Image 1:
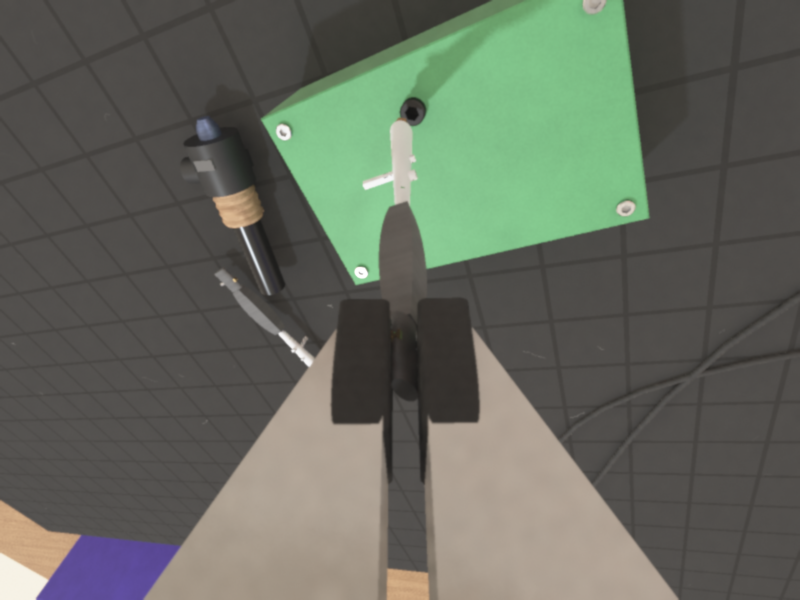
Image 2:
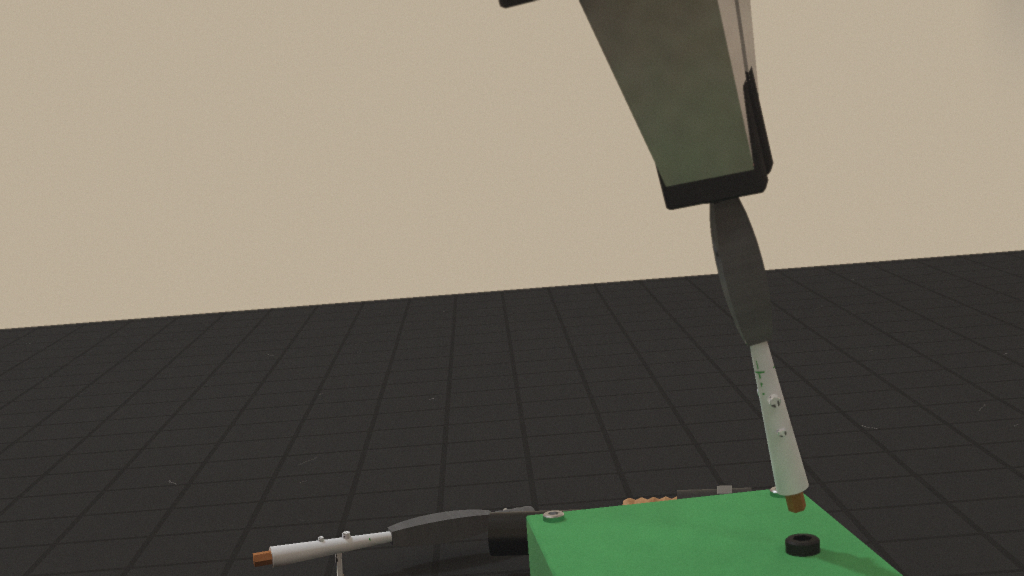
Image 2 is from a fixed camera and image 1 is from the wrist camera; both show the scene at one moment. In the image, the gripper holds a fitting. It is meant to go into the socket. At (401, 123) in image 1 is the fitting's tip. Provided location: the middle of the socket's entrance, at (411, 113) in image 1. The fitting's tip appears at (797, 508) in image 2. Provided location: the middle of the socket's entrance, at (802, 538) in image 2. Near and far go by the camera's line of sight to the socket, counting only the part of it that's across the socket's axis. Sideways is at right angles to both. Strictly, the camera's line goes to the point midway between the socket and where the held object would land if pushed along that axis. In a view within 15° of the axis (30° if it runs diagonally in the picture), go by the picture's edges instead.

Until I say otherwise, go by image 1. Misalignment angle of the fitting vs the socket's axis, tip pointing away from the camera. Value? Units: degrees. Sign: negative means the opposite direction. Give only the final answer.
-1
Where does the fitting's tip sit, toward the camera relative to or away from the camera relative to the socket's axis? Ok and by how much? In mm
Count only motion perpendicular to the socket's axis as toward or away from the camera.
Away, 1.6 mm
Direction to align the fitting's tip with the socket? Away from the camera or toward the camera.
Toward
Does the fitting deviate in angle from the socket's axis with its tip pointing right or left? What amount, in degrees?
Left, 15 deg
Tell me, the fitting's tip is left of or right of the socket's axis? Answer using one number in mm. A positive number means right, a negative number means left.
-1.0
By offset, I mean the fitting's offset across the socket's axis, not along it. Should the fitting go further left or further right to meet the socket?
right
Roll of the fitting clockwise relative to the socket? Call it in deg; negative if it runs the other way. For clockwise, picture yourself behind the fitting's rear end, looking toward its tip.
3
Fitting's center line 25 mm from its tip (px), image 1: (402, 179)
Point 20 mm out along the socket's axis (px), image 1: (395, 142)
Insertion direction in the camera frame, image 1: [0.21, -0.63, 0.75]
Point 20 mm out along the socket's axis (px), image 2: (797, 438)
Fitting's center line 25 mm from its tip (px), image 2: (770, 394)
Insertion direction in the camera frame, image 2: [0.07, 0.99, 0.14]
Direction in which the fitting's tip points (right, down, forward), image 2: [0.27, 0.92, 0.29]
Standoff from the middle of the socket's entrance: 5.5 mm
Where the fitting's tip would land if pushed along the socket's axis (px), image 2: (798, 535)
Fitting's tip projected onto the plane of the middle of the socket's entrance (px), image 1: (405, 116)
